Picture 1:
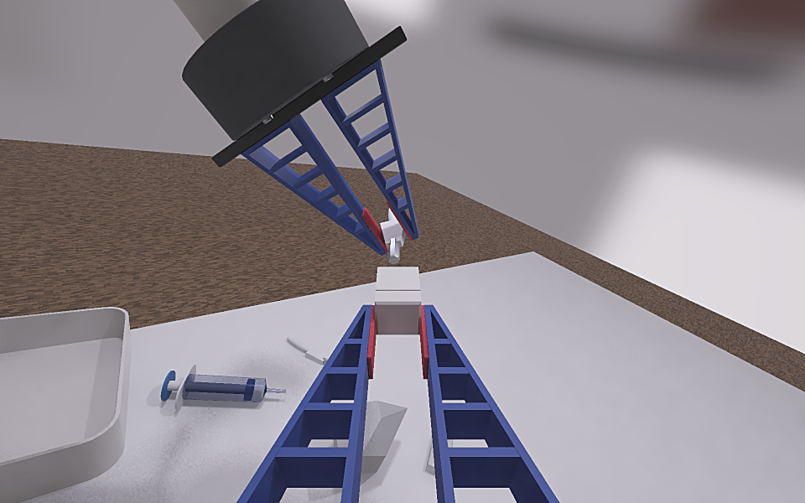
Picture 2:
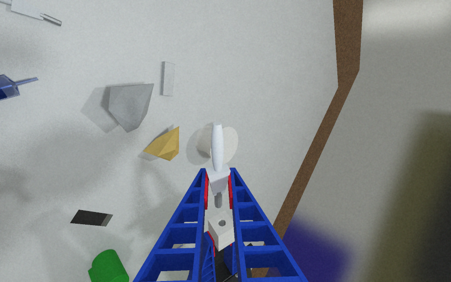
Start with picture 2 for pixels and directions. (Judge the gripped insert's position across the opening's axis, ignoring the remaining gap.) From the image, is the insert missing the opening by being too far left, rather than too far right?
Yes
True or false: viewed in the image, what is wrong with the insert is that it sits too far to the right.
False
